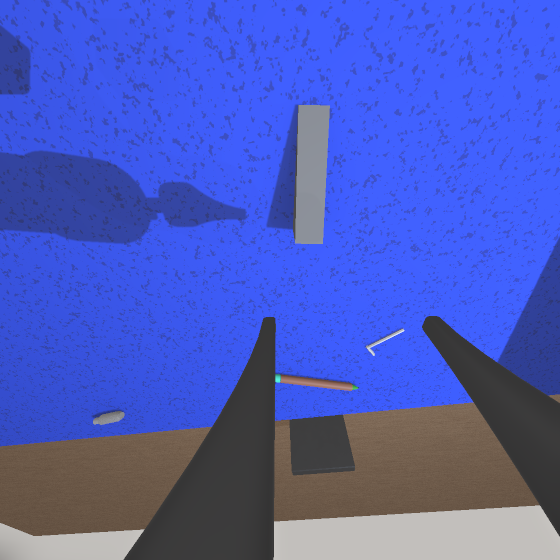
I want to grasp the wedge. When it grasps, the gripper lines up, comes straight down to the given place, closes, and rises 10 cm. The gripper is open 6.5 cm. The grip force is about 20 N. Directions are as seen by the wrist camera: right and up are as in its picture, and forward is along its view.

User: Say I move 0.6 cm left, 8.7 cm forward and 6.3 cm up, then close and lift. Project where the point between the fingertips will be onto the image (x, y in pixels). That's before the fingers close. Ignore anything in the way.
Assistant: (310, 225)

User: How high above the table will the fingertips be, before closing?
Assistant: 2.2 cm

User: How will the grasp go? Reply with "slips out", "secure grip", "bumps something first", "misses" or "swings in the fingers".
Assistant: secure grip

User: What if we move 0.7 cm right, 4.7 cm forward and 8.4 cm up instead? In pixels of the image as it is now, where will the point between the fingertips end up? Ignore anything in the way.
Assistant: (339, 177)

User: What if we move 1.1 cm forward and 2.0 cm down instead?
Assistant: (343, 360)

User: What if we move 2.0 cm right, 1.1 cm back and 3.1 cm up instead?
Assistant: (409, 249)

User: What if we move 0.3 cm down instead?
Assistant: (349, 330)

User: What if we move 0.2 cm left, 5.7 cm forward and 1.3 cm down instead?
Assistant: (321, 327)

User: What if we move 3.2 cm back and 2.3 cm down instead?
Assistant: (381, 419)

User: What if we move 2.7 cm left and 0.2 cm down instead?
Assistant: (287, 326)
